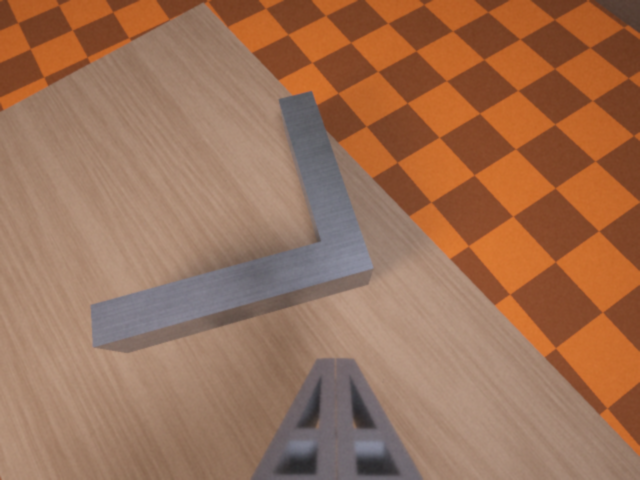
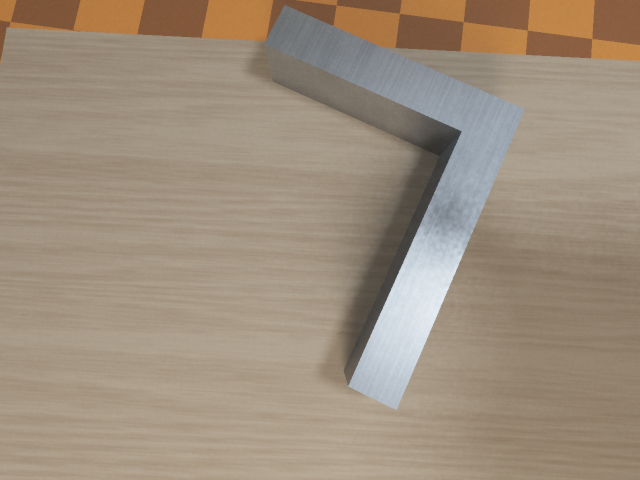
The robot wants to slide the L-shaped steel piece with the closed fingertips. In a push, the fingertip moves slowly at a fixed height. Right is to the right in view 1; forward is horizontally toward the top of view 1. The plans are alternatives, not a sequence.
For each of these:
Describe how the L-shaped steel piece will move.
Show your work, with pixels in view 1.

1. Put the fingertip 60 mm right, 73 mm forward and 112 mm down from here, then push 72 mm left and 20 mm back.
Center of mass: (273, 241)
Path: (433, 252) to (314, 286)
Looking along the push, its line passes 31 mm left of the center of mass.
Pushing on the left turns it clockwise.
Answer: It slides, and turns clockwise by about 20° (seen from above).

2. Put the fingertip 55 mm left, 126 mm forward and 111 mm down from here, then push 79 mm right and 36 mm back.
Center of mass: (273, 241)
Path: (249, 179) to (371, 227)
Looking along the push, its line passes 35 mm left of the center of mass.
Pushing on the left turns it clockwise.
Answer: It slides, and turns clockwise by about 20° (seen from above).

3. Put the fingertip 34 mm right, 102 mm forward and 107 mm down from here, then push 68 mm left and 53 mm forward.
Center of mass: (273, 241)
Path: (387, 207) to (283, 138)
Looking along the push, its line passes 62 mm right of the center of mass.
Pushing on the right turns it counterclockwise.
Answer: It slides, and turns counterclockwise by about 25° (seen from above).

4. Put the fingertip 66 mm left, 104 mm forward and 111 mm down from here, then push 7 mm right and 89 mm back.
Center of mass: (273, 241)
Path: (231, 208) to (230, 352)
Looking along the push, its line passes 28 mm right of the center of mass.
Pushing on the right turns it counterclockwise.
Answer: It slides, and turns counterclockwise by about 20° (seen from above).

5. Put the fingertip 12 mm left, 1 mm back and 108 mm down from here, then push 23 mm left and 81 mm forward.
Center of mass: (273, 241)
Path: (312, 383) to (276, 241)
Looking along the push, its line passes 1 mm right of the center of mass.
That leaves almost no lever to turn it.
Answer: It slides along with almost no turn.

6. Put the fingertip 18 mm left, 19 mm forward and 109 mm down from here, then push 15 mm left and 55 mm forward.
Center of mass: (273, 241)
Path: (303, 345) to (279, 251)
Looking along the push, its line passes 2 mm right of the center of mass.
That leaves almost no lever to turn it.
Answer: It slides along with almost no turn.
